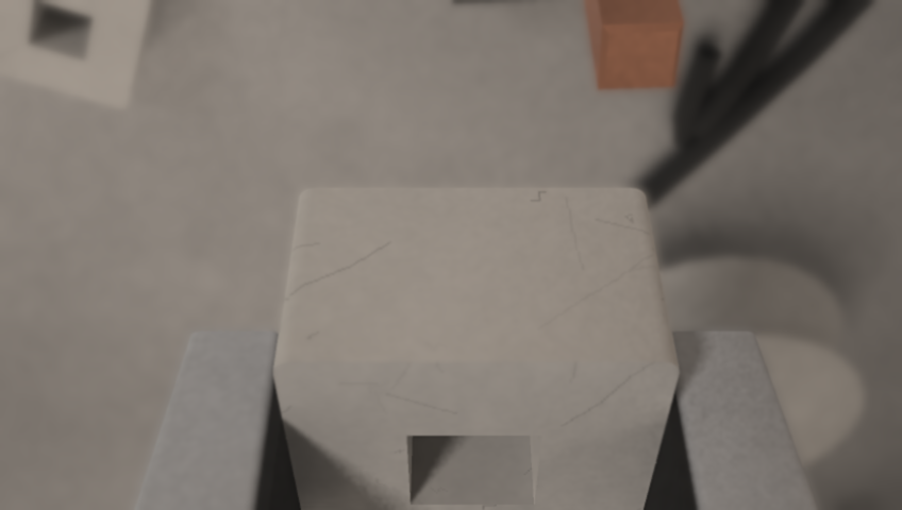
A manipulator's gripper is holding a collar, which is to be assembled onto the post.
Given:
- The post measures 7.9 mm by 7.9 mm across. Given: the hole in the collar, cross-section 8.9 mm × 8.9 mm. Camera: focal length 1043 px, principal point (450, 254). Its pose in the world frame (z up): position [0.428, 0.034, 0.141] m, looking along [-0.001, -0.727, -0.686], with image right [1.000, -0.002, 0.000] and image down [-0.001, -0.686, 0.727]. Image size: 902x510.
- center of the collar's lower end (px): (470, 299)
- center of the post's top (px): (640, 61)
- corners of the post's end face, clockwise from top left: (608, 33), (678, 31), (671, 87), (604, 89)
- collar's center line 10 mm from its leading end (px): (472, 403)
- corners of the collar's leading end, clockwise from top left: (297, 184), (648, 184), (609, 391), (327, 391)
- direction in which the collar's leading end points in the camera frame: [0.00, -0.73, 0.69]
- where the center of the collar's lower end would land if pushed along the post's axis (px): (466, 68)
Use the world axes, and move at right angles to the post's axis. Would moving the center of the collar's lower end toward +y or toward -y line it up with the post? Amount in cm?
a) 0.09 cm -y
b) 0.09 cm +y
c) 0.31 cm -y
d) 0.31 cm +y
b
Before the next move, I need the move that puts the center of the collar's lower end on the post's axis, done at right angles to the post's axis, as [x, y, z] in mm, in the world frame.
[17.1, 0.9, 0.0]
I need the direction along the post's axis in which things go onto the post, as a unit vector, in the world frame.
[0.00, 0.00, -1.00]
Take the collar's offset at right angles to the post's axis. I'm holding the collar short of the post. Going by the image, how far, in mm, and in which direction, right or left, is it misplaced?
17.0 mm, left
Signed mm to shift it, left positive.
-17.0 mm
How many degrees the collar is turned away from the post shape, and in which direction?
2° clockwise
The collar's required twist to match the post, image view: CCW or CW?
CCW
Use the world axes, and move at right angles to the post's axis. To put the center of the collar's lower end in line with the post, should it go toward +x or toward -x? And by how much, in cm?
1.71 cm +x
